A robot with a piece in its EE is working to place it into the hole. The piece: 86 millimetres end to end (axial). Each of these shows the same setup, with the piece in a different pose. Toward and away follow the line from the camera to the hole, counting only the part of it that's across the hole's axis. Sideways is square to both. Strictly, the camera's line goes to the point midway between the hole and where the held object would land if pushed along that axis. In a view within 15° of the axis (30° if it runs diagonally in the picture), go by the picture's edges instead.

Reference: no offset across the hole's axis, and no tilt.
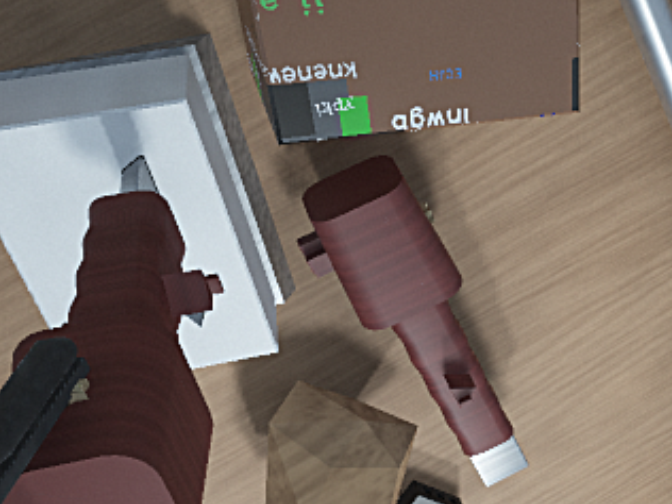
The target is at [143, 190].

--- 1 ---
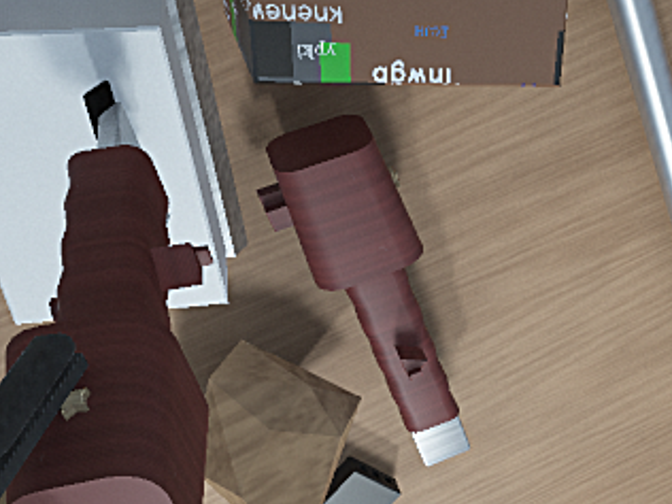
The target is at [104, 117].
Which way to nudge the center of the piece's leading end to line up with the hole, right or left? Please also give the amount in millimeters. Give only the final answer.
left, 2.8 mm
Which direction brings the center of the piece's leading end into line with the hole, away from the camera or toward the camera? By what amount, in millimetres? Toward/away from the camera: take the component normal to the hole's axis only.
toward, 0.2 mm
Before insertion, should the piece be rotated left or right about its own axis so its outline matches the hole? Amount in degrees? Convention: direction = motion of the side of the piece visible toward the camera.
right, 5.9°
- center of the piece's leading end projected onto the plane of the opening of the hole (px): [122, 124]
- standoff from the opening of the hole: 4.5 mm

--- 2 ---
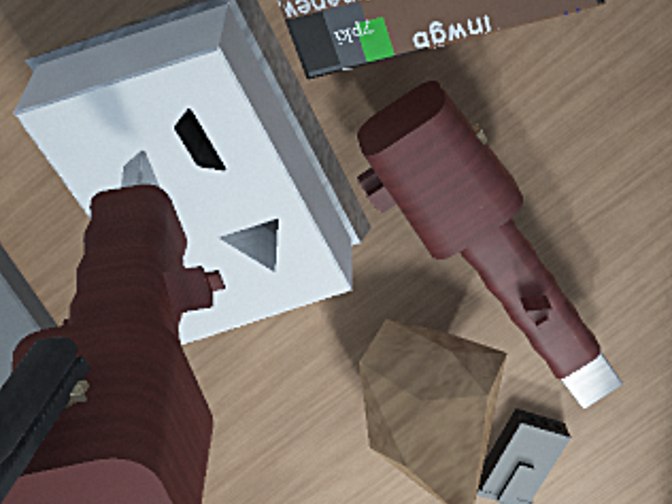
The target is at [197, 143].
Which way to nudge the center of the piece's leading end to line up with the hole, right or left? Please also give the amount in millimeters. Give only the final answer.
right, 6.4 mm
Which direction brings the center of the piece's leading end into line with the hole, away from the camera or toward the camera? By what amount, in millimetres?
toward, 5.1 mm
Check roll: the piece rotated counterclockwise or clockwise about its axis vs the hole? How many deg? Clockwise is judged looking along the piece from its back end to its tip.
clockwise, 10.9°
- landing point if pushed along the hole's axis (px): [153, 155]
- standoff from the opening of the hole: 10.8 mm

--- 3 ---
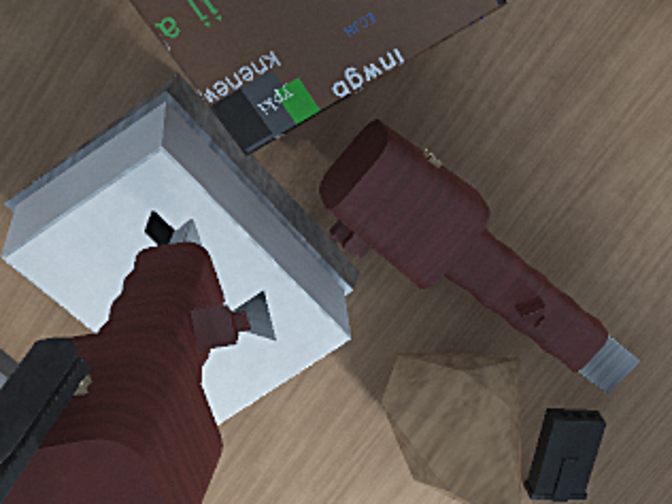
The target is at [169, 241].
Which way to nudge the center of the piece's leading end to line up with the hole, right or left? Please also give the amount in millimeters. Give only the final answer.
left, 3.9 mm
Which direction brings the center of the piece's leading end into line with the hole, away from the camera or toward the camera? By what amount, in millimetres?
away, 4.0 mm
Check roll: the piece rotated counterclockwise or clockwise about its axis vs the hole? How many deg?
clockwise, 24.7°
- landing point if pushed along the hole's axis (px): [193, 225]
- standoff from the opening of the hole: 10.2 mm

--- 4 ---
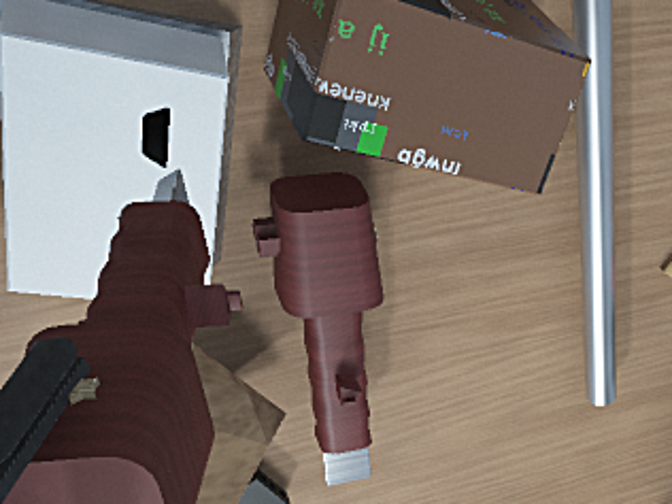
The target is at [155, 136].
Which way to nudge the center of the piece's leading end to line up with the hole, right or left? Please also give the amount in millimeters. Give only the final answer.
left, 2.8 mm
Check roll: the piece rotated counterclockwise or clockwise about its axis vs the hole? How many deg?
counterclockwise, 15.8°
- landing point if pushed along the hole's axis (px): [171, 136]
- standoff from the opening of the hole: 27.1 mm

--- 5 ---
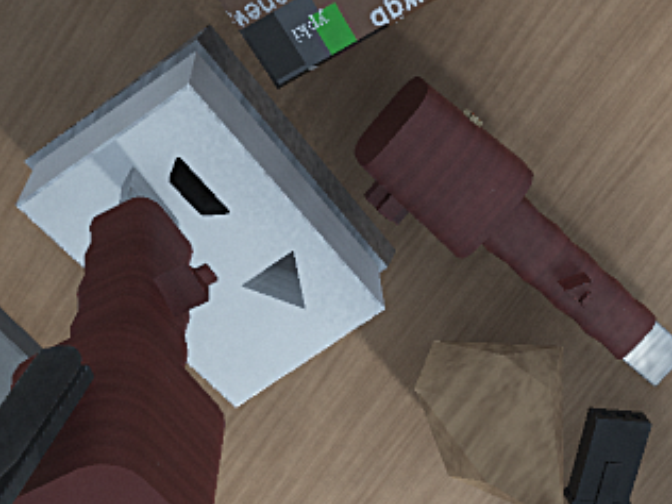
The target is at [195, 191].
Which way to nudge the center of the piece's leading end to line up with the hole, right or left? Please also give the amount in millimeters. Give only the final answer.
right, 7.1 mm
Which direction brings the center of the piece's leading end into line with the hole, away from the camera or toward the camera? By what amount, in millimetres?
toward, 3.5 mm
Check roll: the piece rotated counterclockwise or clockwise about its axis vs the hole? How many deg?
clockwise, 7.7°
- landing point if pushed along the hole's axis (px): [147, 197]
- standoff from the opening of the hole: 1.2 mm

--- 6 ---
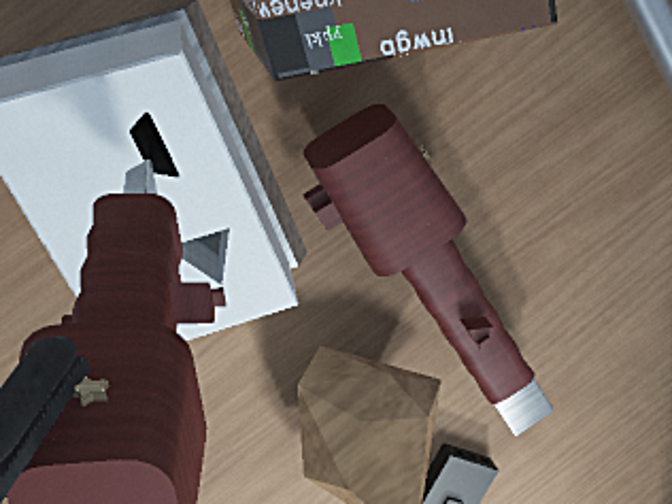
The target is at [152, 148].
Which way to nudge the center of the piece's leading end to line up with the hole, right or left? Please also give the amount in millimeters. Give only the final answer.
right, 1.3 mm
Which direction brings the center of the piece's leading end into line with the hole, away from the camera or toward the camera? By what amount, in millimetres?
toward, 3.9 mm
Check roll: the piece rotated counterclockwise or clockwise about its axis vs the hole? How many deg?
clockwise, 15.9°
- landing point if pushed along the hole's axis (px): [144, 168]
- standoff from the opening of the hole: 11.5 mm

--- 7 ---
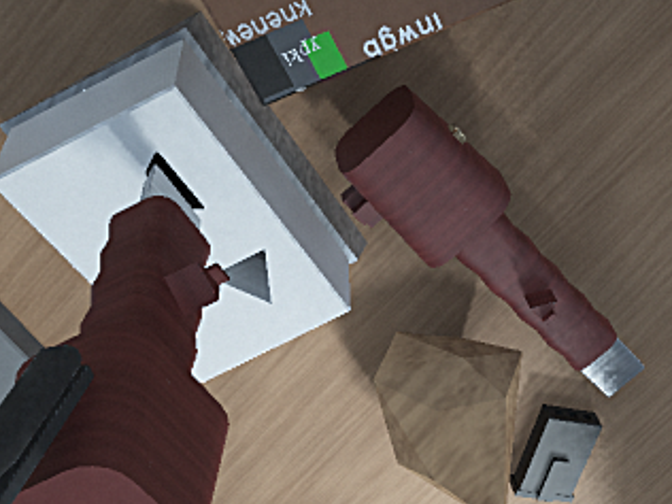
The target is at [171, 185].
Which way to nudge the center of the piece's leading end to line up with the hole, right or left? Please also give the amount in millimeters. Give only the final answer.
0.0 mm
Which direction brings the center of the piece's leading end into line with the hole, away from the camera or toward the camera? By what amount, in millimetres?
0.0 mm
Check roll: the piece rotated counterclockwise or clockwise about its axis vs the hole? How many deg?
clockwise, 1.2°
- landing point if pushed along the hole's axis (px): [171, 186]
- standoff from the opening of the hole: 4.4 mm
